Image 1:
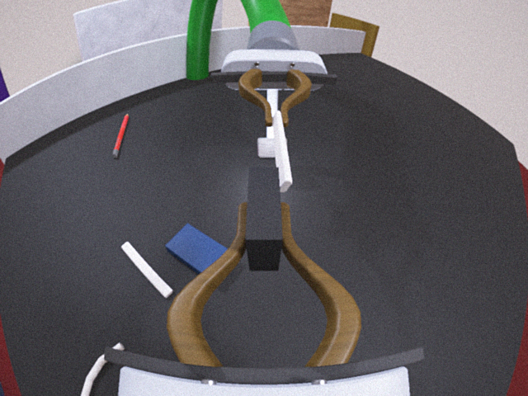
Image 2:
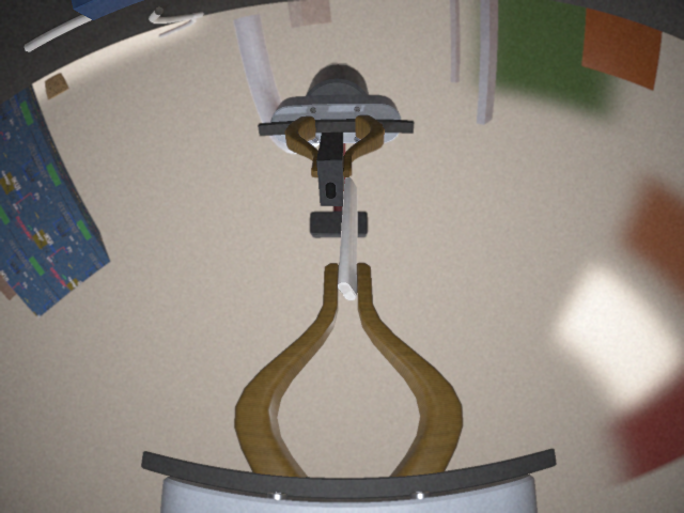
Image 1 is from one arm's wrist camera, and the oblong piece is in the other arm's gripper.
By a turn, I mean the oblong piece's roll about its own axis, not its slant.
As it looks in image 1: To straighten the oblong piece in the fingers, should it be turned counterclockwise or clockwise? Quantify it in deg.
Counterclockwise, 27°
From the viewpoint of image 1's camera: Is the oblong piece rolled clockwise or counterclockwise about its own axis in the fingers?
Clockwise
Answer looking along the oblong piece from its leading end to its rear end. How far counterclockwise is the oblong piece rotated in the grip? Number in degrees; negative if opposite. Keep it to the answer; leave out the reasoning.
-27
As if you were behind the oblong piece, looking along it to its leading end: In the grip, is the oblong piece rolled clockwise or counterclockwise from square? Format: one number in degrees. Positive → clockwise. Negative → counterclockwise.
-27
